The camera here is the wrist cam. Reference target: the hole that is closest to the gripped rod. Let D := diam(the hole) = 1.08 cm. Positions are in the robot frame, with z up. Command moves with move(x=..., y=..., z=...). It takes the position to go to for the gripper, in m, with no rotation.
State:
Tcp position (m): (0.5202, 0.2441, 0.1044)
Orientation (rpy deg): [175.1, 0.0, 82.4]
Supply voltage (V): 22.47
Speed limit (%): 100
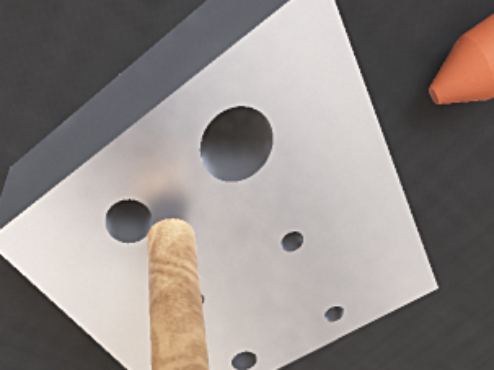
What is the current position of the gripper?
(0.5202, 0.2441, 0.1044)
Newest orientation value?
[175.1, 0.0, 82.4]
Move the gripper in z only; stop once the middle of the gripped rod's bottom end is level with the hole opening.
move(x=0.5202, y=0.2441, z=0.0992)
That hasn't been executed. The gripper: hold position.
move(x=0.5202, y=0.2441, z=0.1044)
